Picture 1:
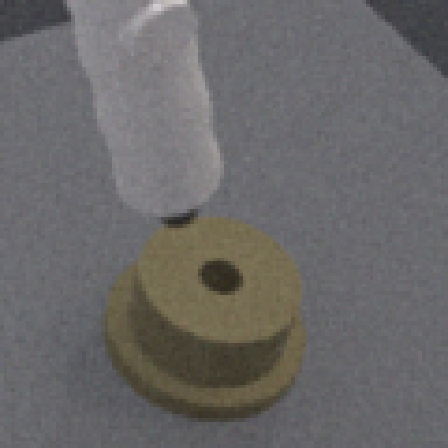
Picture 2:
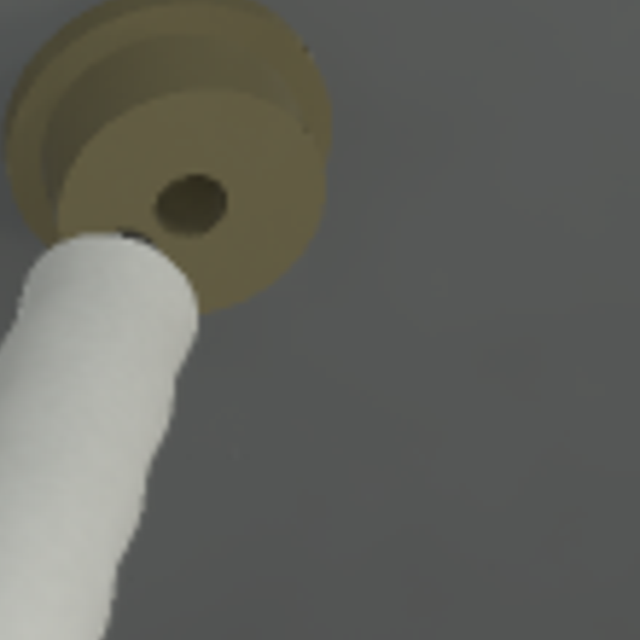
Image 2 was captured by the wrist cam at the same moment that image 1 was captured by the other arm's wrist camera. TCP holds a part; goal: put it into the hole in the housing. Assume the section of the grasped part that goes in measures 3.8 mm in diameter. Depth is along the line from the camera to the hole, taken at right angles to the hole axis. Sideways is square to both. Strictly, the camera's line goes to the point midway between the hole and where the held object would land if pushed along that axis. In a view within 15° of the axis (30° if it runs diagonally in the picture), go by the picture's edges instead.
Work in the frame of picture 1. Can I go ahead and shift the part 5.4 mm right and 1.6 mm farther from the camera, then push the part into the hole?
No. Tilt the part's tail end 17° right and 11° farther from the camera, pivoting on its leading end. Then make that move, and push it straight in.
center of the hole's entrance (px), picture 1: (221, 276)
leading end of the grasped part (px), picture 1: (178, 212)
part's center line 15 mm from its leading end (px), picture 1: (152, 104)
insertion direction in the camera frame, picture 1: [-0.15, 0.73, 0.67]
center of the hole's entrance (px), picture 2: (191, 206)
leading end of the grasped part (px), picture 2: (128, 257)
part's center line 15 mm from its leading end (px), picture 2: (76, 402)
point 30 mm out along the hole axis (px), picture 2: (310, 522)
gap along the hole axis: 8.2 mm
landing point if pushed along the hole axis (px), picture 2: (103, 182)
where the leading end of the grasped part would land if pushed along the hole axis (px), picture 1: (162, 272)
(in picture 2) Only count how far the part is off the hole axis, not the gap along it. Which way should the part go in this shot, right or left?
It should go right.
